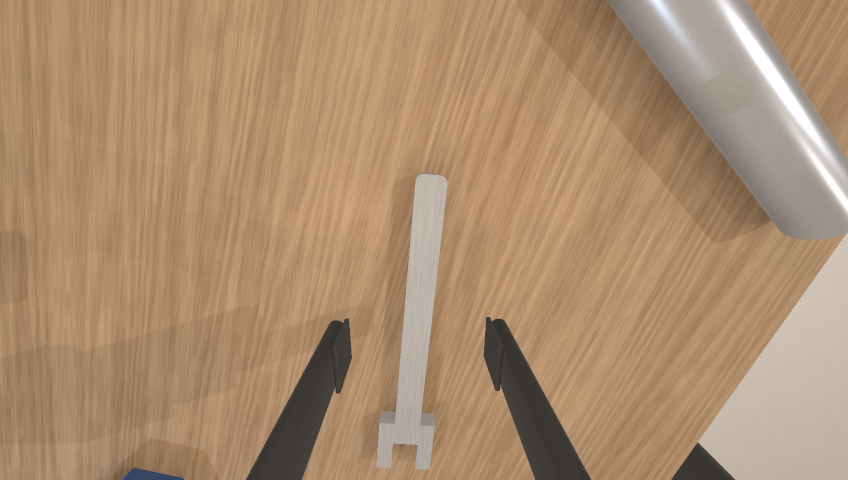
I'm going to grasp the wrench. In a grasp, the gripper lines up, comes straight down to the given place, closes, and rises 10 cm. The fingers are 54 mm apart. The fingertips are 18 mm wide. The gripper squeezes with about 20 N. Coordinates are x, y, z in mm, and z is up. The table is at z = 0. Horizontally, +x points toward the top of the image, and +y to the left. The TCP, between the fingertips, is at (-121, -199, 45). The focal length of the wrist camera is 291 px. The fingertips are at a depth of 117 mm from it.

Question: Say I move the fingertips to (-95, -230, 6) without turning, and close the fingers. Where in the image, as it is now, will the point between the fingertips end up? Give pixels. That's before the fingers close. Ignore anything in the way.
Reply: (477, 246)

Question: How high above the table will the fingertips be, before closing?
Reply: 6 mm

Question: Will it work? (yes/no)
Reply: no
